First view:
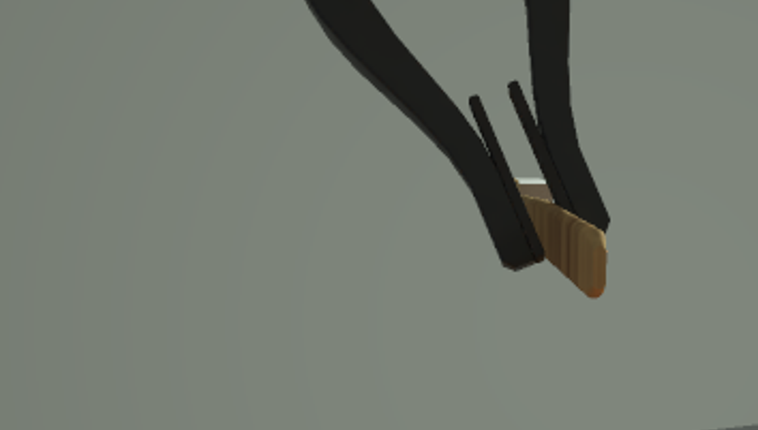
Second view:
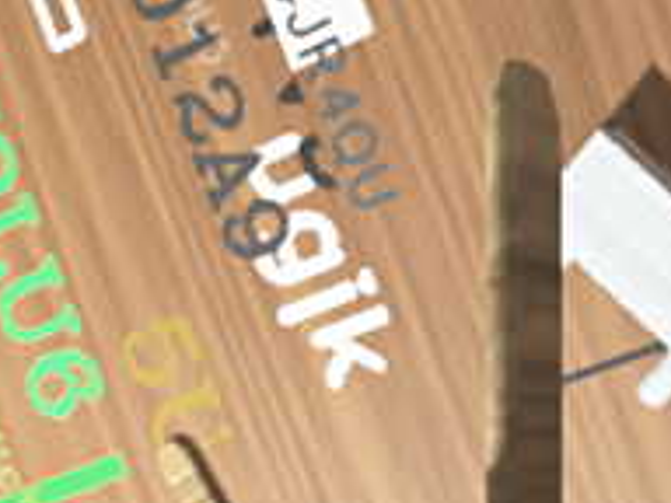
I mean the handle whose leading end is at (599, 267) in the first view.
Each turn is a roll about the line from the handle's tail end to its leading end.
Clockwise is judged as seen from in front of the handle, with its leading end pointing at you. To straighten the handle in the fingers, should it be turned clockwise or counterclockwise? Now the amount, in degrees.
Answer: 21° counterclockwise
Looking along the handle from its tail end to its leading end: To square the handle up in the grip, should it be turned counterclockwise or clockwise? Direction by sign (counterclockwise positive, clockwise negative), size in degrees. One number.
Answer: -21
